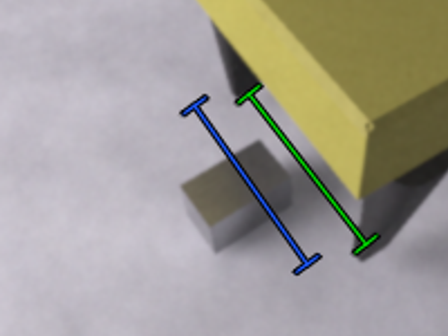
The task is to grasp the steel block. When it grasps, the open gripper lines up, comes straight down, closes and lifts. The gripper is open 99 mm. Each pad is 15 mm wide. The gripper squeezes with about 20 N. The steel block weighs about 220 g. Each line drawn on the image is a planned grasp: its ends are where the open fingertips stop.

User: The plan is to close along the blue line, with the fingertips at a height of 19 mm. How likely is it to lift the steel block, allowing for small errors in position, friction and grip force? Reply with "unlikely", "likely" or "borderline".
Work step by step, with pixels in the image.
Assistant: Open fingertips: (194, 105) and (307, 264)
Way in: clear.
The fingers overlap it by 7 mm from their tips.
Width at the pads: 25 mm
Once gripped, the pads press on it head-on.
Weight: about 220 g
Center of mass: (237, 196), 6 mm horizontally from the middle of where it's gripped
The pads can hold that.
Answer: likely
